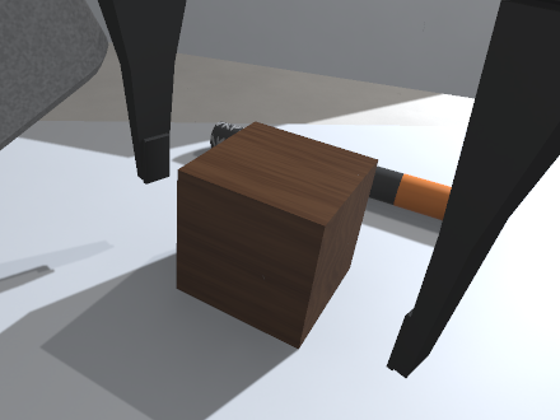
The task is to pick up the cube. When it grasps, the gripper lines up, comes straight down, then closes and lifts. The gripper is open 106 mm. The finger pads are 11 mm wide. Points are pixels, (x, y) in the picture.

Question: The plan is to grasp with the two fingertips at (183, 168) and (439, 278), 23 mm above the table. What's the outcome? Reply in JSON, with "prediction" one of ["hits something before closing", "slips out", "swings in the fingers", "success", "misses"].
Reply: {"prediction": "success"}
